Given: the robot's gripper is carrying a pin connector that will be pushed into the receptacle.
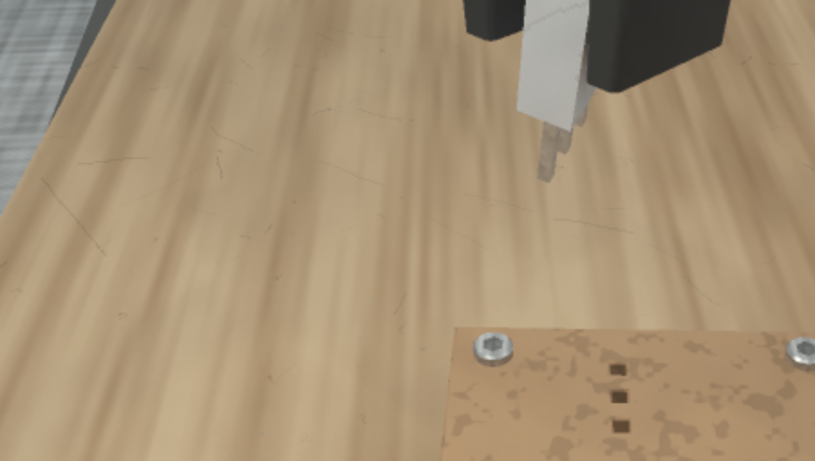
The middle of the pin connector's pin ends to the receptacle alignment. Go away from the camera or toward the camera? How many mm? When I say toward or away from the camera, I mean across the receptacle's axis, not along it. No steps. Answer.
14 mm toward
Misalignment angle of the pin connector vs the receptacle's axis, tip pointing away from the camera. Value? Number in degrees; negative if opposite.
13
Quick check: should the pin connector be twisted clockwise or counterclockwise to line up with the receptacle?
counterclockwise
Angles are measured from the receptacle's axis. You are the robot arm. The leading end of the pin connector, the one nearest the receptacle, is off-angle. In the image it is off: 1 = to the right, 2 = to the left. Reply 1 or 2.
2
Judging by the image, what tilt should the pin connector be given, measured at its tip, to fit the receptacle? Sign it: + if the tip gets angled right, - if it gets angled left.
6°
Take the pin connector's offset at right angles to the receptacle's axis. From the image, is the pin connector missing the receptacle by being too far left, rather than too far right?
Yes
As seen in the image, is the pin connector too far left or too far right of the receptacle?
Too far left
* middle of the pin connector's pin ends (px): x=562, y=148
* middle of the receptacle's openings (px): x=619, y=395
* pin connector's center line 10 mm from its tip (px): x=572, y=79
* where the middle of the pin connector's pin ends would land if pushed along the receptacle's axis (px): x=559, y=319
